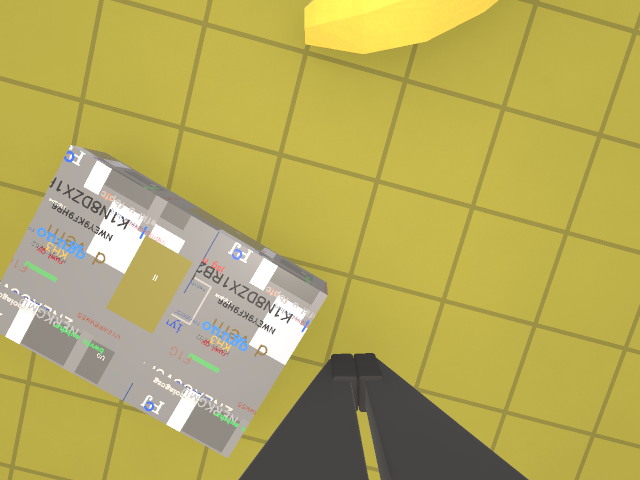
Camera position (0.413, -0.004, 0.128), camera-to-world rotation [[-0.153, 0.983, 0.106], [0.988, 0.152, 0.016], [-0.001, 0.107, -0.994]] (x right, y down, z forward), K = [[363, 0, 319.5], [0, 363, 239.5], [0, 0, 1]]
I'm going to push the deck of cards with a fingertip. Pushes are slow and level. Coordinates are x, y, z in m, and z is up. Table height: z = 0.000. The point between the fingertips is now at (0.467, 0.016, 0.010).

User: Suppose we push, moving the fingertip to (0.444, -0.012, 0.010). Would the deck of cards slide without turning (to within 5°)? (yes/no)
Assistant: no

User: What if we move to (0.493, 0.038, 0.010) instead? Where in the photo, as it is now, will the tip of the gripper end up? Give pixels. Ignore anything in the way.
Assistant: (403, 449)
